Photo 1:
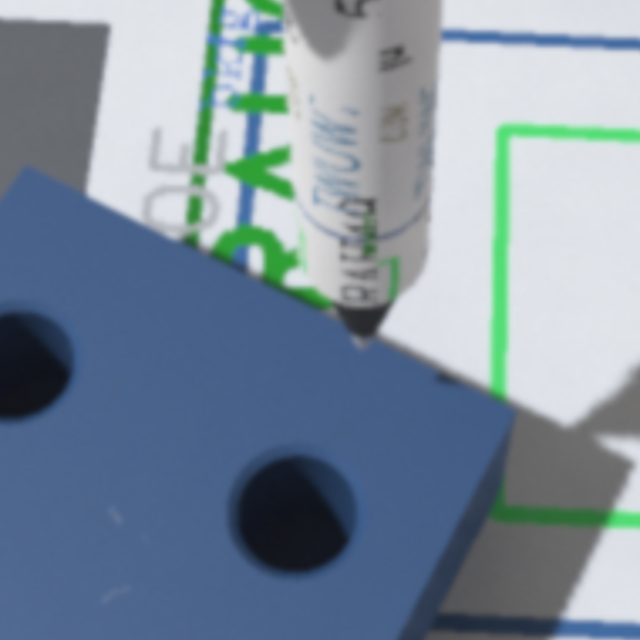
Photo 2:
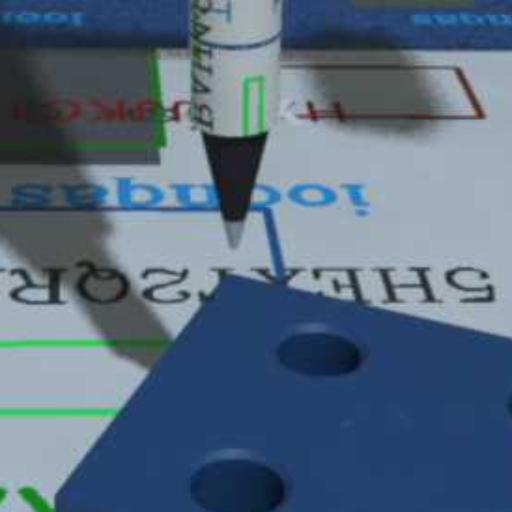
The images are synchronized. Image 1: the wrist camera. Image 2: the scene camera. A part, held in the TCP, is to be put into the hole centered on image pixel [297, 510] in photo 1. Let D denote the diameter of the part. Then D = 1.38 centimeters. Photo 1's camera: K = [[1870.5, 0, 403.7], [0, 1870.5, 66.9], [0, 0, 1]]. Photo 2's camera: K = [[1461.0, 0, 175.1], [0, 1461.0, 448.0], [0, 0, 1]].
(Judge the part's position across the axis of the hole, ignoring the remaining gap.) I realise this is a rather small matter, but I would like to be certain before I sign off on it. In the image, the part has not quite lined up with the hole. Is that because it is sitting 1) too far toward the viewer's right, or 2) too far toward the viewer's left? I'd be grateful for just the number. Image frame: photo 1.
1
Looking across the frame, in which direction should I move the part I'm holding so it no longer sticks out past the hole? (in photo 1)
To the left.
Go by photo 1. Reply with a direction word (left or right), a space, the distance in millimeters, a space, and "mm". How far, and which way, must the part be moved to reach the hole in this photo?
left 8.5 mm
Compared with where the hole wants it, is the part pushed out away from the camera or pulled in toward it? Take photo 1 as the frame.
Pushed out
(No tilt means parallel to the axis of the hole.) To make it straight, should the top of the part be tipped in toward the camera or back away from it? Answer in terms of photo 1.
It should be tipped 3 degrees in toward the camera.
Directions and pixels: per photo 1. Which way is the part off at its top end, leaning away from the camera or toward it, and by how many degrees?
Away from the camera, 3°
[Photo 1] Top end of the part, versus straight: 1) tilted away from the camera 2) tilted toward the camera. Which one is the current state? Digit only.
1
